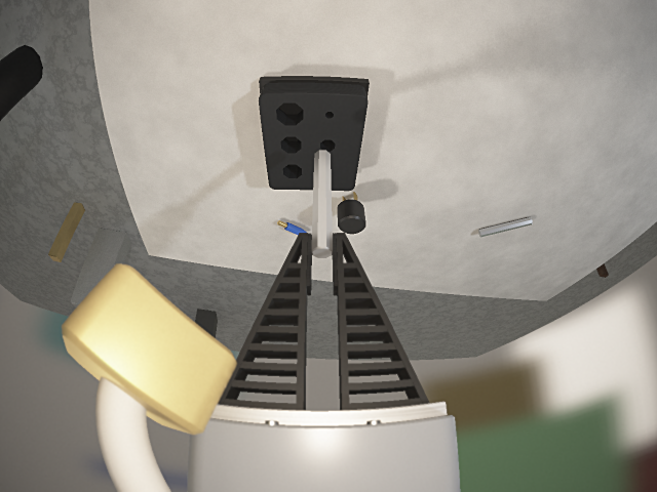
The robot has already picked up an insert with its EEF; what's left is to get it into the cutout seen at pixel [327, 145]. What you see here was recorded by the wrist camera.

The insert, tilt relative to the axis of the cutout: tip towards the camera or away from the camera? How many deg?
0°
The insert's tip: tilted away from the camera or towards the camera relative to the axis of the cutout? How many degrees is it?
0°
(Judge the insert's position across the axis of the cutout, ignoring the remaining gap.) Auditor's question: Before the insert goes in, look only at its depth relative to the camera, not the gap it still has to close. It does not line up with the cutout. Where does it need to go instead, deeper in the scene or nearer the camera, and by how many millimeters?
Deeper in the scene, 13.8 mm
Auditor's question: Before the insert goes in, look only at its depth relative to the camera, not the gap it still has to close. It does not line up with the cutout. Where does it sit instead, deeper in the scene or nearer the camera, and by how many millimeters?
Nearer the camera, 13.8 mm
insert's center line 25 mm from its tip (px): (322, 181)
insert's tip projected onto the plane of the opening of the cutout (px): (322, 130)
